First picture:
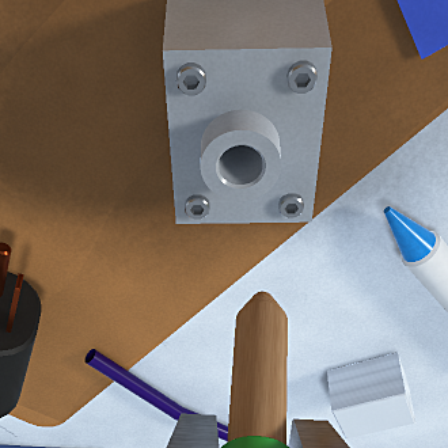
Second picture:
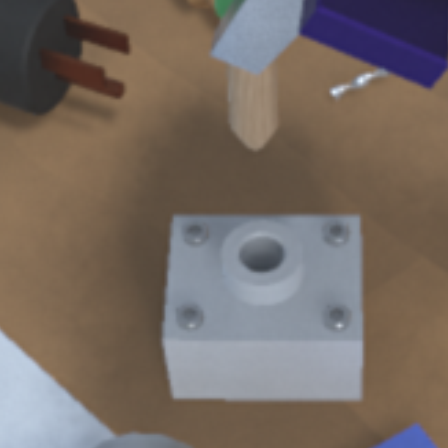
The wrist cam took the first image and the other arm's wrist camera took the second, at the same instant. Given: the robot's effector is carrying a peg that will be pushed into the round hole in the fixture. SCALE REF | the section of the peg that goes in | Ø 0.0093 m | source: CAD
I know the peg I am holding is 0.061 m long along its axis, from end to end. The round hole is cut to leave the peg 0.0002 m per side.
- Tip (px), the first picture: x=262, y=298
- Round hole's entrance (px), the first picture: x=240, y=167
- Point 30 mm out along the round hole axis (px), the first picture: x=243, y=261
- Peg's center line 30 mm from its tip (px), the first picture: x=257, y=432
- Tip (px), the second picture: x=255, y=142
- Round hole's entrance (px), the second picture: x=261, y=252
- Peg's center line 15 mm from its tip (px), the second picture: x=252, y=86
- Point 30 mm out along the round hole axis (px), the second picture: x=255, y=164
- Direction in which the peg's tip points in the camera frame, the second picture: [-0.02, 0.77, 0.63]
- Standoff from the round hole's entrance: 41 mm
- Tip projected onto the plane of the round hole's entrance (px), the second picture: x=263, y=264
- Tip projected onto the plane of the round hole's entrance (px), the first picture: x=256, y=165
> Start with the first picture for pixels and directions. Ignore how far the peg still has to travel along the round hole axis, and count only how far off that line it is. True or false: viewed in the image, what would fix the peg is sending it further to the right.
False
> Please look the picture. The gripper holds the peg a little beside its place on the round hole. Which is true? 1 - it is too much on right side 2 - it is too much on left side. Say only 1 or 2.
1
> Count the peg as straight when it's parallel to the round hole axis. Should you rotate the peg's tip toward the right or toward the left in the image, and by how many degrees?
Toward the left, 4°
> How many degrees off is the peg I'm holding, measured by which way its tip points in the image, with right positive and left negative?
4°
